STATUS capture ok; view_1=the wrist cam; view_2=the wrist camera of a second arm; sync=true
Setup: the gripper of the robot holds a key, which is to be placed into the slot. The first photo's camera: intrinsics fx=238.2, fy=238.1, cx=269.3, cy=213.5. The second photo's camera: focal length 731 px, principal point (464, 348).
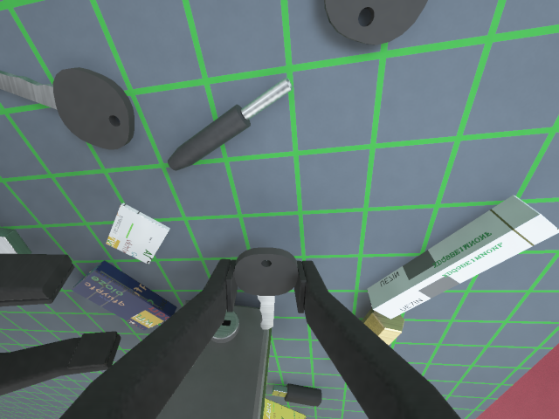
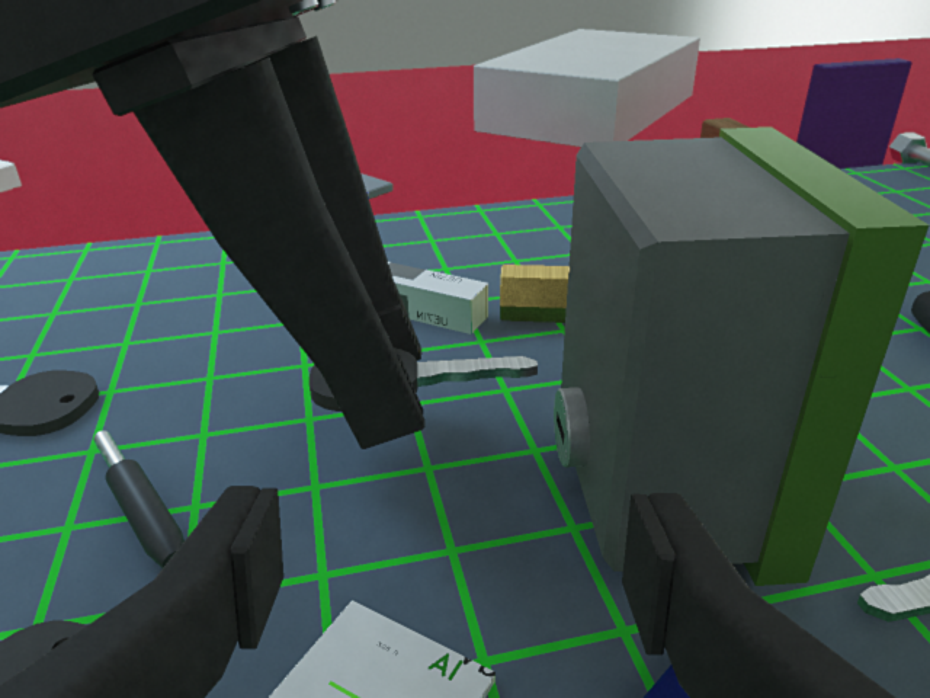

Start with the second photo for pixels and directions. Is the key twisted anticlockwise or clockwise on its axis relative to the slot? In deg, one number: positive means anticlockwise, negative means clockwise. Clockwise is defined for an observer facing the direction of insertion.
6
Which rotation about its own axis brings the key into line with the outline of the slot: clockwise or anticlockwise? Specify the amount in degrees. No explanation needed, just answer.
6 degrees clockwise
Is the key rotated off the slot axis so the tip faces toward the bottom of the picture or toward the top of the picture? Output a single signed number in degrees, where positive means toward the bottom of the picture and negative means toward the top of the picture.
0
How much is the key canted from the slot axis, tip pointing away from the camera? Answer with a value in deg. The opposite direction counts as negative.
0
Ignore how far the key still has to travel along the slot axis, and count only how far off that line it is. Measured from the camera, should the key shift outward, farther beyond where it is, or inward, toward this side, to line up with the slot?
Inward
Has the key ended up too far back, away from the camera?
Yes
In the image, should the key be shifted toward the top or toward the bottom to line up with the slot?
Toward the bottom
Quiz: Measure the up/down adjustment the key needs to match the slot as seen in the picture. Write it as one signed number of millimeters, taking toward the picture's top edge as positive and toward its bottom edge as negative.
-14.0 mm
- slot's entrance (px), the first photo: (222, 322)
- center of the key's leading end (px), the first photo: (265, 327)
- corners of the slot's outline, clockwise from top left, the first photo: (215, 318), (231, 320), (229, 326), (213, 324)
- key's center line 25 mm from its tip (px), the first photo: (265, 297)
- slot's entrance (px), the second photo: (560, 427)
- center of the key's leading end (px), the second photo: (536, 367)
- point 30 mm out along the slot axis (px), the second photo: (422, 435)
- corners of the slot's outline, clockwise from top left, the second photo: (557, 410), (564, 434), (563, 445), (556, 421)
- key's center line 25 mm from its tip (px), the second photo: (434, 373)
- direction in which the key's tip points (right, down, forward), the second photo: [1.00, -0.06, 0.05]
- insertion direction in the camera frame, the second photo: [1.00, -0.05, 0.05]
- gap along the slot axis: 1.6 mm
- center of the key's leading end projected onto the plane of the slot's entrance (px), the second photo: (543, 367)
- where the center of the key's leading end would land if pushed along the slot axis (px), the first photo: (265, 328)
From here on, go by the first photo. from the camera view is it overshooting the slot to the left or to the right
to the right
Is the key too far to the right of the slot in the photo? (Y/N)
Y
